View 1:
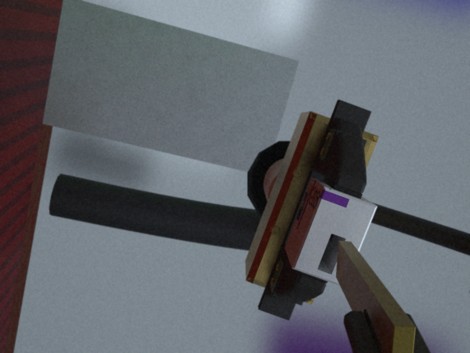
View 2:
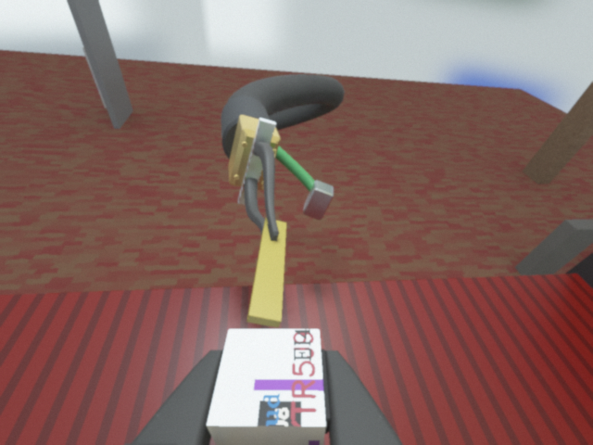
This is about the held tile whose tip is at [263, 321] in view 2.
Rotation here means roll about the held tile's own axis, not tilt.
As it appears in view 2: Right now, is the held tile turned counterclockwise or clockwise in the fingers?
Counterclockwise
